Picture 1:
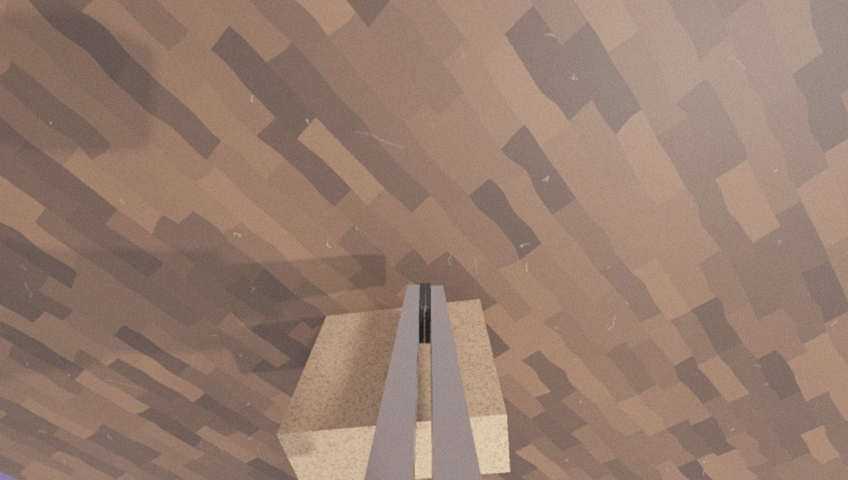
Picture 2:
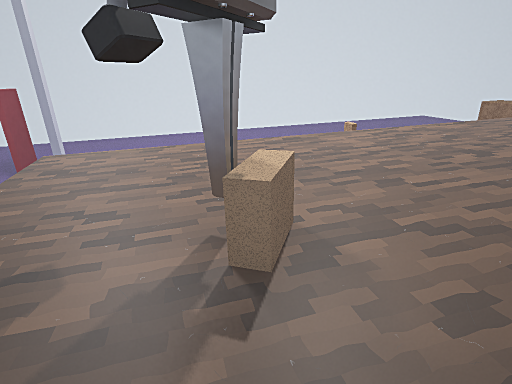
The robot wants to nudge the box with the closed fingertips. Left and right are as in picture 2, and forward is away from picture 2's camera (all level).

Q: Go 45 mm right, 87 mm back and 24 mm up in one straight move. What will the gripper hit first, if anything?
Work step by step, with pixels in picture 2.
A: Path of the gripper's tip: (225, 195) to (299, 212)
Height above the table: 27 mm to 51 mm
After 18 mm, a finger hits the box at (247, 158).
Answer: The box
